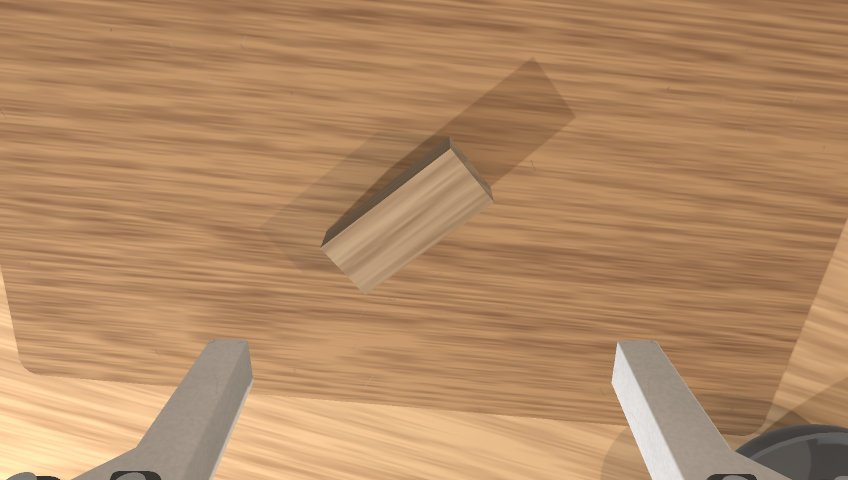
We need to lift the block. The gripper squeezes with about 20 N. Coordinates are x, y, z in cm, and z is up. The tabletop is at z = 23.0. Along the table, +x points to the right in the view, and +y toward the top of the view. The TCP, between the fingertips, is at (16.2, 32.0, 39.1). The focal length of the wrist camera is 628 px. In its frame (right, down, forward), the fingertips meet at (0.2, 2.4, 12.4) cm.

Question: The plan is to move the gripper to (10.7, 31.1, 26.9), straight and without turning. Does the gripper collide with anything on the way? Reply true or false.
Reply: false
